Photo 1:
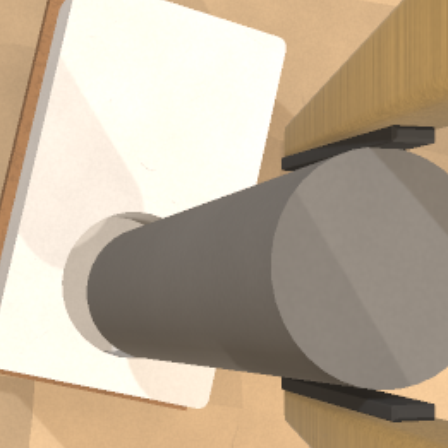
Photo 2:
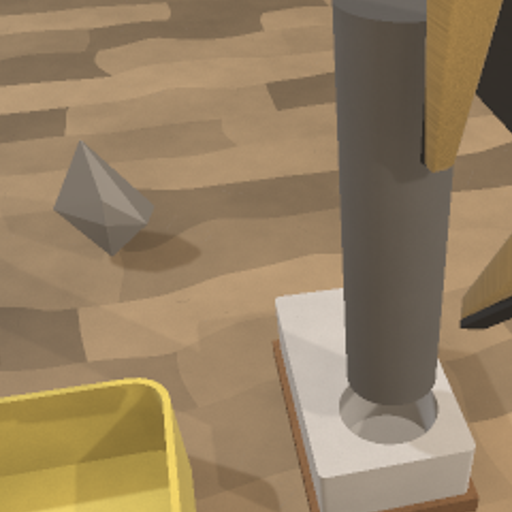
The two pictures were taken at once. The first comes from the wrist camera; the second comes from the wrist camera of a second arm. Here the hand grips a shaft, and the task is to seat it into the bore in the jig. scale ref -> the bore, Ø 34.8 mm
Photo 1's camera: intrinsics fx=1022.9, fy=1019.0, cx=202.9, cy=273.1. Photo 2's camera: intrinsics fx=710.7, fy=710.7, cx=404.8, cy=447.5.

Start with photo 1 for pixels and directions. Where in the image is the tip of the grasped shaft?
(152, 292)
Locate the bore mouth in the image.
(135, 285)
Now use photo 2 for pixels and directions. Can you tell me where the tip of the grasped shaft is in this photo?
(391, 374)
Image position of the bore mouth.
(388, 406)
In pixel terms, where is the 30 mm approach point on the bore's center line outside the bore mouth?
(391, 341)
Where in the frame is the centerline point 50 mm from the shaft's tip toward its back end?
(394, 240)
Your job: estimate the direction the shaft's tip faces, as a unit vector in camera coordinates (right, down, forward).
[-0.03, 0.67, 0.74]
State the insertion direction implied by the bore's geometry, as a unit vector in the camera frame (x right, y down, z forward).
[-0.04, 0.64, 0.77]
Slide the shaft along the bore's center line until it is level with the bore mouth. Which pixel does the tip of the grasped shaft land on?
(390, 409)
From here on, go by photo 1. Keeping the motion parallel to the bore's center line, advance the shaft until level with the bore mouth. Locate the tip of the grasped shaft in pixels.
(134, 291)
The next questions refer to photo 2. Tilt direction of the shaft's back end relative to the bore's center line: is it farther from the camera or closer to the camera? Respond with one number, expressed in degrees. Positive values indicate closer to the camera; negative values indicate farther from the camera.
-3
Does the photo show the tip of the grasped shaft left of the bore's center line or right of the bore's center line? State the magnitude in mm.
Right, 0.6 mm
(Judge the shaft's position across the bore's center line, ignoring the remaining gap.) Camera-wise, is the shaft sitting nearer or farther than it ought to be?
nearer
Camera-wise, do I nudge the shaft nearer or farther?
farther
